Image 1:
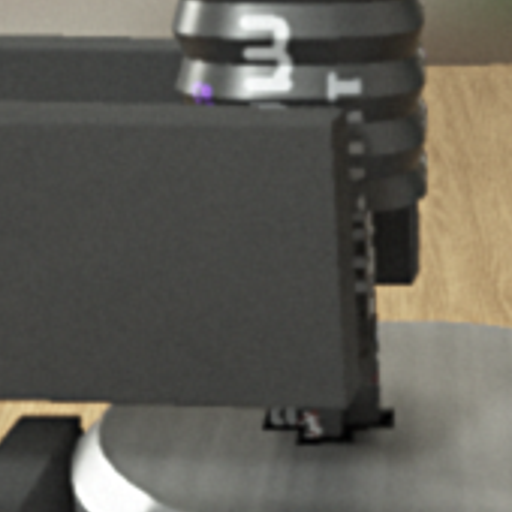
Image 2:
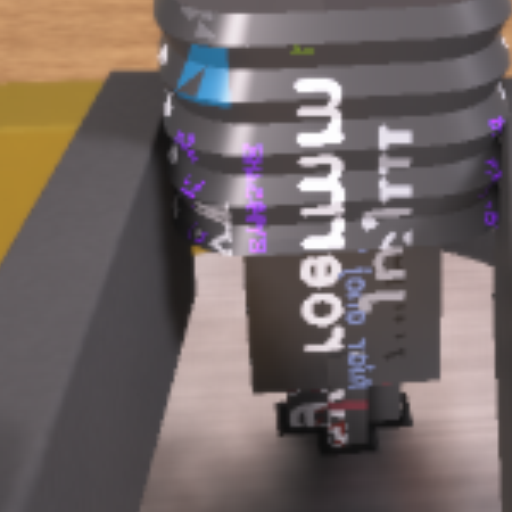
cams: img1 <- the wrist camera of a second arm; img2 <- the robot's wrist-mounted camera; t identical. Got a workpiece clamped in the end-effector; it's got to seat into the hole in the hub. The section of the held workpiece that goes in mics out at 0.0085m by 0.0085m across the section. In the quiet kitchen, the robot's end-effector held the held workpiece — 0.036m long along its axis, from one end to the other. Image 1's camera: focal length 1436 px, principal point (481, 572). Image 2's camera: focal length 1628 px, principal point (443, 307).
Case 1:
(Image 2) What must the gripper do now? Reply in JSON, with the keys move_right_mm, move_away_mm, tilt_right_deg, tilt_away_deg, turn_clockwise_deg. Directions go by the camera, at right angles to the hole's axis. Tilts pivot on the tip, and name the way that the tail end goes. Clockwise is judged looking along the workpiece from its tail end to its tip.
{"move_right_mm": 0.0, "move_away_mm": 0.2, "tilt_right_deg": 0, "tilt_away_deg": 0, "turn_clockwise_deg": 0}
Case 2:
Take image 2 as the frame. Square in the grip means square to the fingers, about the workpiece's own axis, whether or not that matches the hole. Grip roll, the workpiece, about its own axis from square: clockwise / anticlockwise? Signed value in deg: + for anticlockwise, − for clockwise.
+8
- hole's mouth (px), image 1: (329, 419)
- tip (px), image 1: (326, 417)
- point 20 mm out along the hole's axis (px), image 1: (315, 163)
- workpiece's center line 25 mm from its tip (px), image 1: (309, 89)
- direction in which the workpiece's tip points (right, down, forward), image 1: [0.00, 0.88, 0.47]
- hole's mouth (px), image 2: (343, 414)
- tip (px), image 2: (343, 413)
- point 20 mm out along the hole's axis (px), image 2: (338, 181)
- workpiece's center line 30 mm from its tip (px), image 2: (333, 47)
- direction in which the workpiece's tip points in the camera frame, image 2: [-0.01, 0.86, 0.52]
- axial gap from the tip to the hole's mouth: 0 mm
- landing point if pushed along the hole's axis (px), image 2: (343, 415)
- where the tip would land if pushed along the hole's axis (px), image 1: (326, 419)
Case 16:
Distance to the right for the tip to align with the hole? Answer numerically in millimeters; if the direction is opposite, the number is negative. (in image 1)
0
